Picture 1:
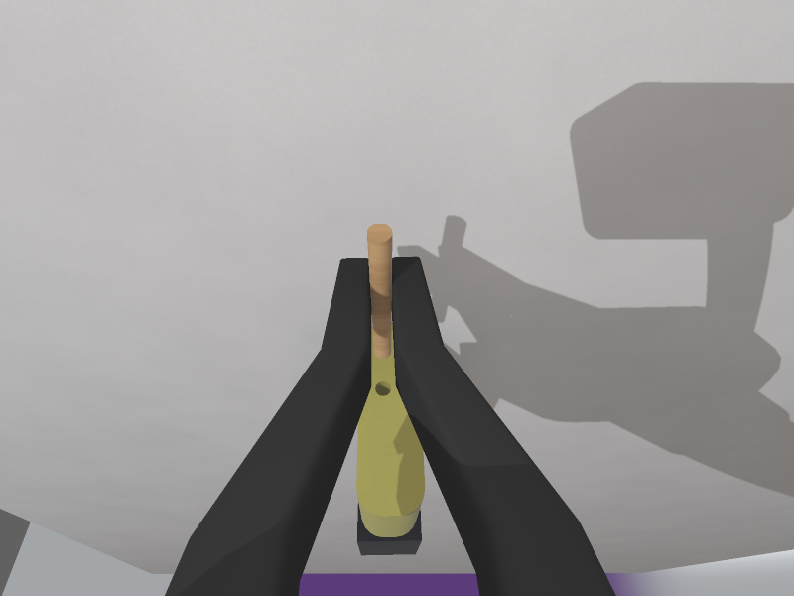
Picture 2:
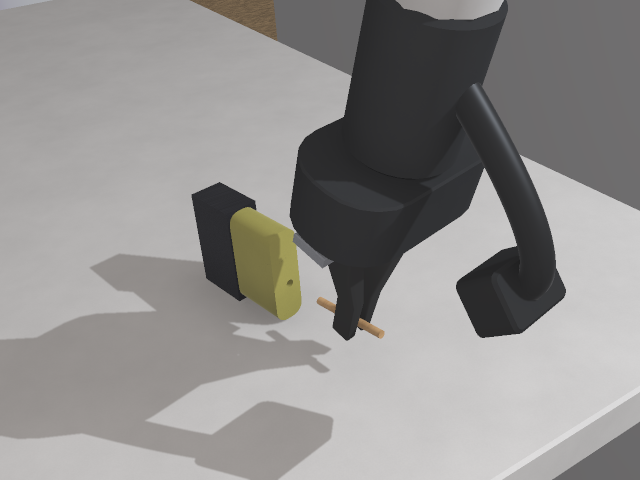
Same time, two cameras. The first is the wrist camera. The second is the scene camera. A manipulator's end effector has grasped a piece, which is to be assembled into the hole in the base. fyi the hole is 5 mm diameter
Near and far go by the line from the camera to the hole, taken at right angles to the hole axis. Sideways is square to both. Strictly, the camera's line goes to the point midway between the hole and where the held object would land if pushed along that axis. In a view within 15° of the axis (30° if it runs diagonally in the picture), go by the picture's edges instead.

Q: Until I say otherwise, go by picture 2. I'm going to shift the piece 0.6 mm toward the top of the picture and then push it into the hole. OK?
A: No. That move goes the wrong way. Swing the piece's rear end 2° toward the bottom of the picture, pivoting on its leading end. Move the piece 0.6 mm toward the bottom of the picture. Then push it straight in.
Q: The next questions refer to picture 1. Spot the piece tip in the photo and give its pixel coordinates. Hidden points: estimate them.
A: [382, 350]
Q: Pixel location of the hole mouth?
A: [383, 388]
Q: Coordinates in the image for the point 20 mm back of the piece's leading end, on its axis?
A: [381, 313]
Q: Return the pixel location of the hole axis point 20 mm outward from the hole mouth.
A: [383, 359]
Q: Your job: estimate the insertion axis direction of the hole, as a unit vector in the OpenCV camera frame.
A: [-0.03, 0.57, 0.82]
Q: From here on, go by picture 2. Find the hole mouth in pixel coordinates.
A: [289, 283]
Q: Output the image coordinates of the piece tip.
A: [319, 300]
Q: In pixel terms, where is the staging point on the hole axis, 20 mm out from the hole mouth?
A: [311, 296]
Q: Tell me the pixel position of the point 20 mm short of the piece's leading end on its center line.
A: [343, 313]
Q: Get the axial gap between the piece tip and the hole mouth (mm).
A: 26.6 mm
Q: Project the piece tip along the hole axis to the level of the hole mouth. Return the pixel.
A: [289, 282]
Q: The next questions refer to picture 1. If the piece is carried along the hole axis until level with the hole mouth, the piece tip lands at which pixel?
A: [382, 390]
